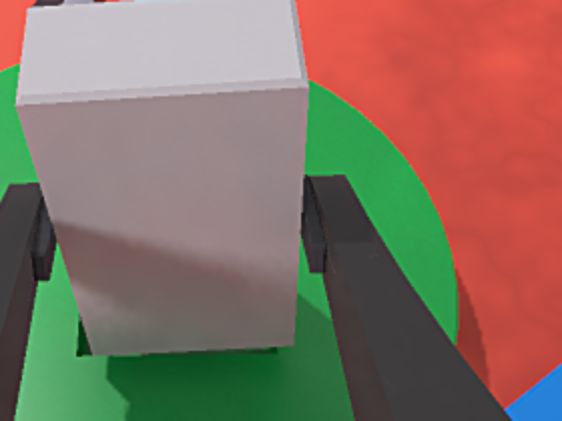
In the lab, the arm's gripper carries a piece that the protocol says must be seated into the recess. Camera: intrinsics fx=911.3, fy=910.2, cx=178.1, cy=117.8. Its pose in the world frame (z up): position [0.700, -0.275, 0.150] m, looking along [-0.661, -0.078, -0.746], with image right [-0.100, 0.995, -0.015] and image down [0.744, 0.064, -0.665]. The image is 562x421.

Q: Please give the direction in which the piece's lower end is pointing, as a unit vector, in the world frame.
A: [-0.02, 0.05, -1.00]
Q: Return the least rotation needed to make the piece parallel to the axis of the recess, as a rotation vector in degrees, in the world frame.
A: [-3, -1, 0]
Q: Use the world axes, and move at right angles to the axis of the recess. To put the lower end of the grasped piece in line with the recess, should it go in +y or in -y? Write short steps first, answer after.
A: Move right ≈ -2.4 mm, along [-0.12, 0.99, 0.00]
Move away from the camera ≈ 2.6 mm, along [-0.99, -0.12, 0.00]
y: -2.4 × 0.99 + 2.6 × -0.12 = -2.7 mm
So: -y
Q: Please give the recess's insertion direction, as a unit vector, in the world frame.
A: [0.00, 0.00, -1.00]
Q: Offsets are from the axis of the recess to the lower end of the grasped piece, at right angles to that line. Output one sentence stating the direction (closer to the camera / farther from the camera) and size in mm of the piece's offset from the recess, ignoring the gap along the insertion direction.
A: The piece is 2.6 mm closer to the camera.
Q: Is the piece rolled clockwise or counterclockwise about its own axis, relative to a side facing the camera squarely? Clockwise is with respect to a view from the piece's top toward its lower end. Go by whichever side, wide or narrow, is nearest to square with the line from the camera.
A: clockwise
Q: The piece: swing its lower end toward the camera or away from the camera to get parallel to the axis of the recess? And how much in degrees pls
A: 1° toward
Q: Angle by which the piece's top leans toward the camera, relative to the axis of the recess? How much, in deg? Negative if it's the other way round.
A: +1
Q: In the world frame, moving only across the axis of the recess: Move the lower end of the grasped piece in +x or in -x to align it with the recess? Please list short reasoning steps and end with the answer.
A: Move right ≈ -2.4 mm, along [-0.12, 0.99, 0.00]
Move away from the camera ≈ 2.6 mm, along [-0.99, -0.12, 0.00]
x: -2.4 × -0.12 + 2.6 × -0.99 = -2.3 mm
So: -x
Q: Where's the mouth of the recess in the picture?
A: (176, 309)
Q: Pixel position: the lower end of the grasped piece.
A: (191, 309)
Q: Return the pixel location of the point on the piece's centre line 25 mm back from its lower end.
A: (181, 220)
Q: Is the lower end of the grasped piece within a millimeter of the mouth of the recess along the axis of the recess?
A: no
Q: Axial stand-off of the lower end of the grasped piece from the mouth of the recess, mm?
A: 4.5 mm
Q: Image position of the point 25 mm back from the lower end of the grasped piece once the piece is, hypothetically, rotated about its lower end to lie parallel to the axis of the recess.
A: (190, 217)
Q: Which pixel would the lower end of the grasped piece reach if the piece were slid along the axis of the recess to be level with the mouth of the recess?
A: (191, 323)
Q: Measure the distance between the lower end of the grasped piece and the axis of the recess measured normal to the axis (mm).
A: 3.6
